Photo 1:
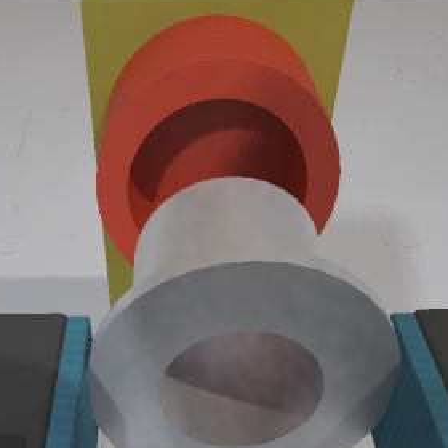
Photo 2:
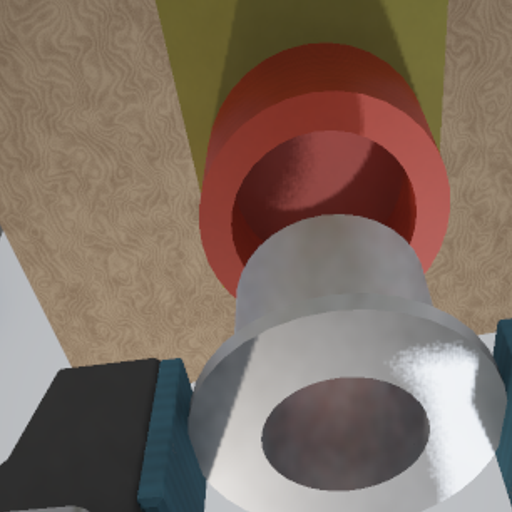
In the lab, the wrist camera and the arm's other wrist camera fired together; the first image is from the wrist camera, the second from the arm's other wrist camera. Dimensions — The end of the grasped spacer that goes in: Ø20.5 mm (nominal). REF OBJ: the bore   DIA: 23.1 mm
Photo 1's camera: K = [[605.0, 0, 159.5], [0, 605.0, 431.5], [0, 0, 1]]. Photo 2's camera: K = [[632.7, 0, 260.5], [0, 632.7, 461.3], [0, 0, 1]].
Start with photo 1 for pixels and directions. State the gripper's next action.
It's lined up and straight, so push it straight in.

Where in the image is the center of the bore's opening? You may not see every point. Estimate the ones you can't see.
(216, 194)

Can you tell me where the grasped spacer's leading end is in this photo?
(225, 265)

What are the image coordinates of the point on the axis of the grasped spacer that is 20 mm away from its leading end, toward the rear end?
(240, 393)

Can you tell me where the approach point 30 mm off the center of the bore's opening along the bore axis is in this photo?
(233, 348)

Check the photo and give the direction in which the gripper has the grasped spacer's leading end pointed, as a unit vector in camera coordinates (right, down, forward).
[0.01, -0.75, 0.66]

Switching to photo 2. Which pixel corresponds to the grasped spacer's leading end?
(329, 303)

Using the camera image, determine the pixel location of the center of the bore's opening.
(323, 226)

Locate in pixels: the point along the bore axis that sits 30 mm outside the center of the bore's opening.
(341, 389)

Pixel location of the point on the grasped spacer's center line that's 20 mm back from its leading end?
(344, 438)

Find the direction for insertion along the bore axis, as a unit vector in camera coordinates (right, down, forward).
[0.01, -0.76, 0.65]

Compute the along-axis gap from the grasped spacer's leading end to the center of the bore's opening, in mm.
16.1 mm

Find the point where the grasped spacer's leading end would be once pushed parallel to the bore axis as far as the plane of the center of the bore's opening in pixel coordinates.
(321, 227)

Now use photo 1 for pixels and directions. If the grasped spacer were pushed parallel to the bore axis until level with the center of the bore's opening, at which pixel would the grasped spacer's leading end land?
(217, 194)
